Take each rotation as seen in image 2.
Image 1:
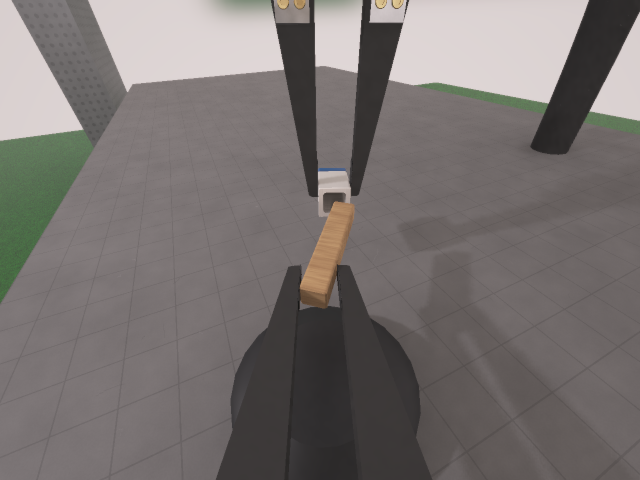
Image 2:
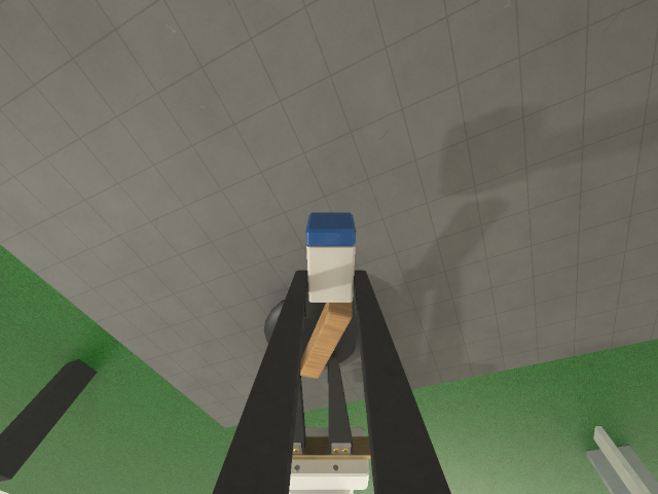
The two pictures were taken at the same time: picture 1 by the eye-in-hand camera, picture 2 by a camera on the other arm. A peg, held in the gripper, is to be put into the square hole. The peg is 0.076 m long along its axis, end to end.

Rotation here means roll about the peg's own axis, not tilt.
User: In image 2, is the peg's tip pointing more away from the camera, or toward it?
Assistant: Toward
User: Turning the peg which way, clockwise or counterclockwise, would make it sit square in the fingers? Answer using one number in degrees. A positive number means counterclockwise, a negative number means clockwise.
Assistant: 1.5
